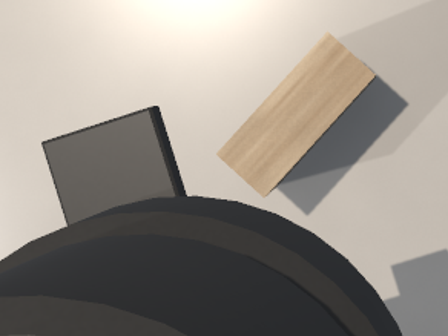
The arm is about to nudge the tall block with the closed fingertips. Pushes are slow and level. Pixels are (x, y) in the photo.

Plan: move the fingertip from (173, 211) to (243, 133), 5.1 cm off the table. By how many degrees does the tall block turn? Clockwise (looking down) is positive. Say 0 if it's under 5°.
16
